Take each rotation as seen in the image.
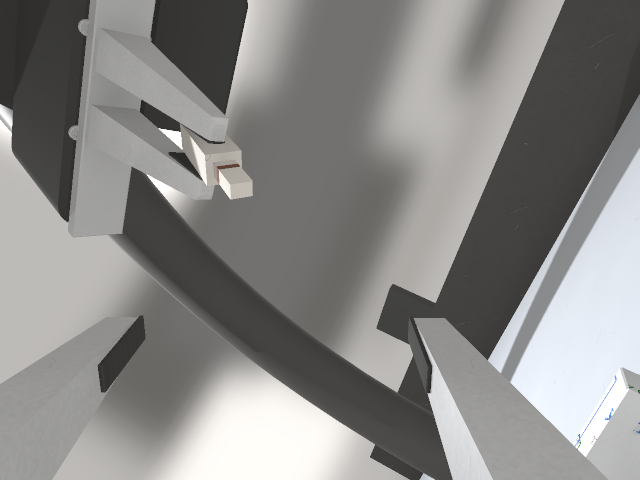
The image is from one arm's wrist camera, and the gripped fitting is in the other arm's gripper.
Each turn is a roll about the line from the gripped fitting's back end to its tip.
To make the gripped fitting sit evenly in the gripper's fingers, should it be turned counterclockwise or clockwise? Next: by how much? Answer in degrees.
clockwise, 15°
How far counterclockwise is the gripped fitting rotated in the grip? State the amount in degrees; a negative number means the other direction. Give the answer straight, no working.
15
